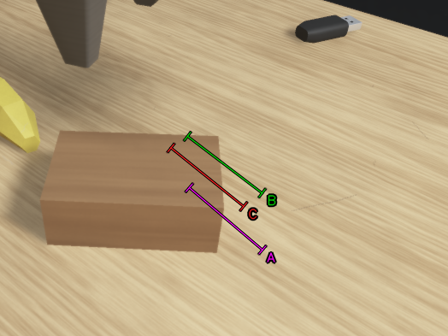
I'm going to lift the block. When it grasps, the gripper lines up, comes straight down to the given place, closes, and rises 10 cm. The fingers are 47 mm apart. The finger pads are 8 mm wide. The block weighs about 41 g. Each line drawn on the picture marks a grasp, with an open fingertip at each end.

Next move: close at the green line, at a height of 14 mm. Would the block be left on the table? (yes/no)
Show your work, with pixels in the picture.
Open fingertips: (187, 136) and (262, 193)
Way in: clear.
The fingers overlap it by 9 mm from their tips.
They meet a corner or a slope.
That's too steep for friction to hold.
Answer: yes
